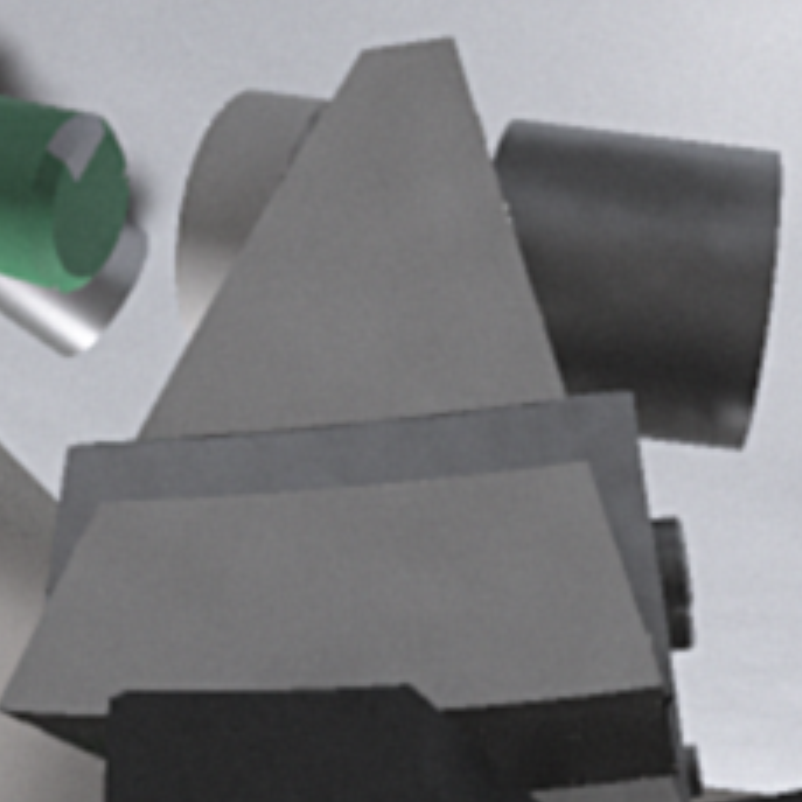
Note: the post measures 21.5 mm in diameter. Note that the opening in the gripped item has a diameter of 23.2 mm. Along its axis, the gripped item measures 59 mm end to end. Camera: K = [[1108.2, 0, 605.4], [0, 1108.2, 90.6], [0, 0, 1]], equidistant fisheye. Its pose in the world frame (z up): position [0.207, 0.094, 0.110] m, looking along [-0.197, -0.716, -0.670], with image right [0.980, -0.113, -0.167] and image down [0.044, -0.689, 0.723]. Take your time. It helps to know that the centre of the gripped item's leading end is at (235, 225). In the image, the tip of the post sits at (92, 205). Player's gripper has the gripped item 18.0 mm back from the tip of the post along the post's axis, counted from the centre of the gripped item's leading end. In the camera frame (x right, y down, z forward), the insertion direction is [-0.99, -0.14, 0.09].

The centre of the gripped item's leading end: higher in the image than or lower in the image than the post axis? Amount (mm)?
higher, 1.2 mm
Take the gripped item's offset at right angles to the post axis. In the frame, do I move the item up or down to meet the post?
down
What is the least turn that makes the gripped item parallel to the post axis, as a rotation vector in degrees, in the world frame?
[0, -1, -1]
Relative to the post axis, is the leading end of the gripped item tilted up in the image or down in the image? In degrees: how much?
down, 1°
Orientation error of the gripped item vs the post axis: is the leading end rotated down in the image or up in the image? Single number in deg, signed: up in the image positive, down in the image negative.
-1
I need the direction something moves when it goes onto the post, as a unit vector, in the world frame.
[-0.99, 0.15, 0.00]
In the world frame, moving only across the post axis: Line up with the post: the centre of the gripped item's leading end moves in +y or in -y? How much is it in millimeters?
+y, 0.9 mm
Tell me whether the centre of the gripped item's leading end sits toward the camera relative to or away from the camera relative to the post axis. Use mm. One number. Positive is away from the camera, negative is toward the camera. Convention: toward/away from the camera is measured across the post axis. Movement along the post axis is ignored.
1.8
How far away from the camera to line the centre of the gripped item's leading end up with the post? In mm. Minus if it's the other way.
-1.8
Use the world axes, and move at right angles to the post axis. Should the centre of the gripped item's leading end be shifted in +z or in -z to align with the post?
+z
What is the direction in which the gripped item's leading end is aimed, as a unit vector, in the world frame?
[-0.99, 0.14, 0.02]
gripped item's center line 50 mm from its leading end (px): (678, 291)
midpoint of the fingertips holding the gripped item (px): (456, 206)
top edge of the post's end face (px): (107, 133)
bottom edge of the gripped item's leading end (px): (215, 359)
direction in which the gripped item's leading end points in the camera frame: [-0.99, -0.12, 0.08]
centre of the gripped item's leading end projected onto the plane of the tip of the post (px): (102, 197)
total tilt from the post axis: 1°
